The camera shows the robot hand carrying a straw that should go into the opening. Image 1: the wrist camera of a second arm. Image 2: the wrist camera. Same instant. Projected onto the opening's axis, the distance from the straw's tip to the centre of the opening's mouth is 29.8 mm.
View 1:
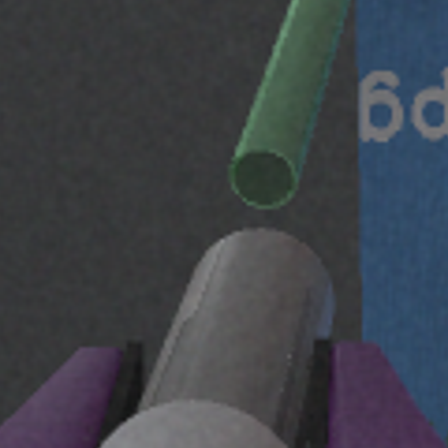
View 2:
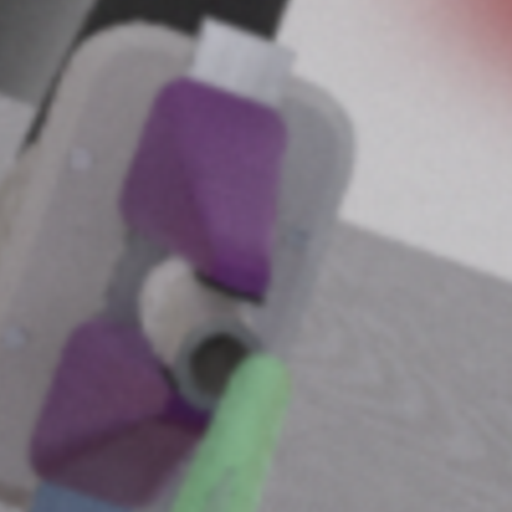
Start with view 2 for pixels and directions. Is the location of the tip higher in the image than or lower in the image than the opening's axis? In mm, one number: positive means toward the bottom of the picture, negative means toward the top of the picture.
-3.6
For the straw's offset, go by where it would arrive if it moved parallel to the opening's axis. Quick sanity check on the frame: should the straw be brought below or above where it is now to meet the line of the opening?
Below
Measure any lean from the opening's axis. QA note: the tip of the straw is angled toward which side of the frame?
Right
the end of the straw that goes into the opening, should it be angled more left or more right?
left
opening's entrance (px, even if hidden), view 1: (261, 301)
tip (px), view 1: (263, 178)
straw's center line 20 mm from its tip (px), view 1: (293, 84)
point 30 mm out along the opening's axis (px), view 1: (300, 172)
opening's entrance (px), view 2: (220, 364)
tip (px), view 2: (261, 386)
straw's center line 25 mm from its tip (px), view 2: (244, 432)
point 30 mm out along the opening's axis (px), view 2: (246, 416)
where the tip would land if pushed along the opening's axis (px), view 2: (234, 338)
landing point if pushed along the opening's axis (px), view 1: (216, 306)
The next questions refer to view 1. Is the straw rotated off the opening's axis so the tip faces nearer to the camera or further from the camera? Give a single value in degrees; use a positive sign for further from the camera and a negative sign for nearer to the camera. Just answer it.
12
